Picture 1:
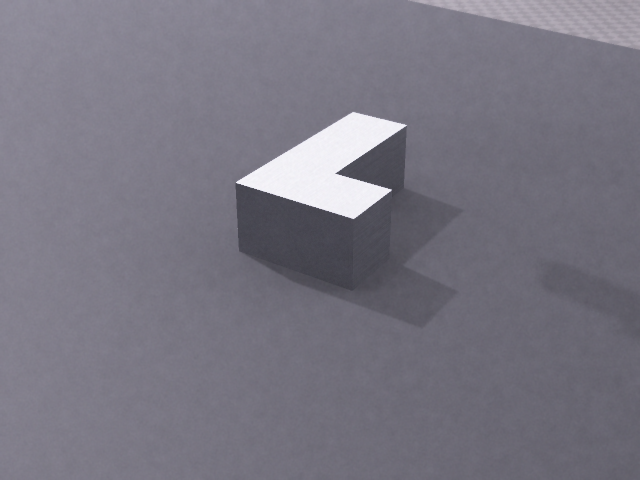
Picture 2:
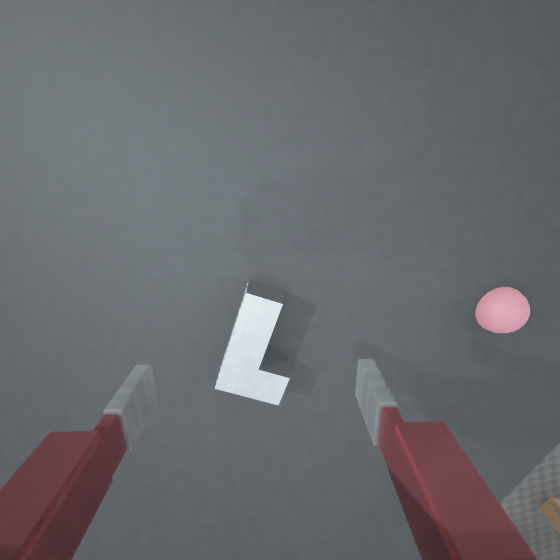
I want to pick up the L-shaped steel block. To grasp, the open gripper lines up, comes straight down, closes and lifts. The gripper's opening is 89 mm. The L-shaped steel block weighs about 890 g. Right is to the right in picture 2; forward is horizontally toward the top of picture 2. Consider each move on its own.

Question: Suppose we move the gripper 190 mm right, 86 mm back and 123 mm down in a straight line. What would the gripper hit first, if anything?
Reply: Nothing

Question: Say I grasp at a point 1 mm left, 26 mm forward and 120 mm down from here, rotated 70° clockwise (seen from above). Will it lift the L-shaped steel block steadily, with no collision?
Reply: No

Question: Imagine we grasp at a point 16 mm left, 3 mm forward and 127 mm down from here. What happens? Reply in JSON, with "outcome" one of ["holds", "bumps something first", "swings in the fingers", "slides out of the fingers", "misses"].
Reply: {"outcome": "slides out of the fingers"}

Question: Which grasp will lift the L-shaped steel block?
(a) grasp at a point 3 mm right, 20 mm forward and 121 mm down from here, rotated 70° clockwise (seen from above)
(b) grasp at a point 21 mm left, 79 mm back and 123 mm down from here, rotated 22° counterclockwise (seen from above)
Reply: (b)

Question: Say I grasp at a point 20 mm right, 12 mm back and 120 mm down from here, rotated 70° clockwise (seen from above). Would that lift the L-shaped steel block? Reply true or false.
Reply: false

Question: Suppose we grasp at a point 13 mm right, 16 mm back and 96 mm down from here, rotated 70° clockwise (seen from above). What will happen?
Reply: The fingers miss it, and close on air.

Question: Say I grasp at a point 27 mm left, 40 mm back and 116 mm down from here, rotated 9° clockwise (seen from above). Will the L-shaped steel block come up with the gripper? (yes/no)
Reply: yes

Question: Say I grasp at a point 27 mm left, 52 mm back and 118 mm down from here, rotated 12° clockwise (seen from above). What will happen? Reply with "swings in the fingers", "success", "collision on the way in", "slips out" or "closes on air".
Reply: success
